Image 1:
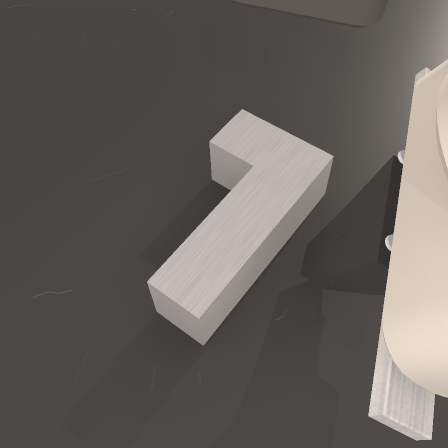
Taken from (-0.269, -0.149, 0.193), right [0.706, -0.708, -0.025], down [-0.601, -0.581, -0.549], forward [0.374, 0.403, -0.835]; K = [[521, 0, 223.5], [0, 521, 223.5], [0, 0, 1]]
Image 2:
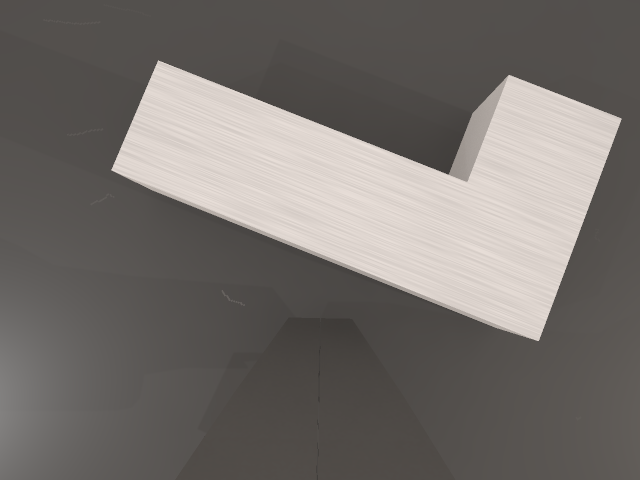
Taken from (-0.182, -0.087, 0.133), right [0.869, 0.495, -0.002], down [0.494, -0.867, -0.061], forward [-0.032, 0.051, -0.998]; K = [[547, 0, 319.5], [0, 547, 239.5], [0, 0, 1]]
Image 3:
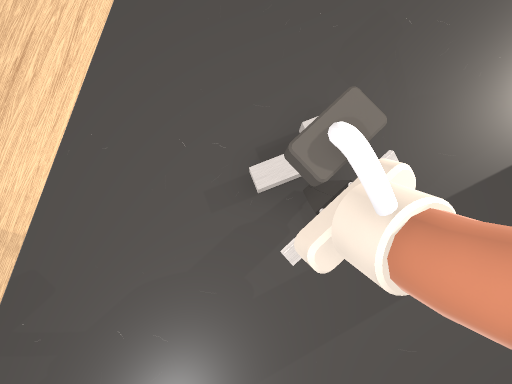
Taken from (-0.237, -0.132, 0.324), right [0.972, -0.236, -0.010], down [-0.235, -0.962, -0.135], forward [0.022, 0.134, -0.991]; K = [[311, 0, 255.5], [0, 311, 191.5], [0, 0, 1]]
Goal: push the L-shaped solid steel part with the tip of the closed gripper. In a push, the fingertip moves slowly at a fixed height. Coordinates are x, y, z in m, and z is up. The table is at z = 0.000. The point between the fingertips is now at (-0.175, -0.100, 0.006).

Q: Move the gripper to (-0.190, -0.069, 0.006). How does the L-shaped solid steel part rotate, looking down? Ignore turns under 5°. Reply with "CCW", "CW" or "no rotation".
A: CW
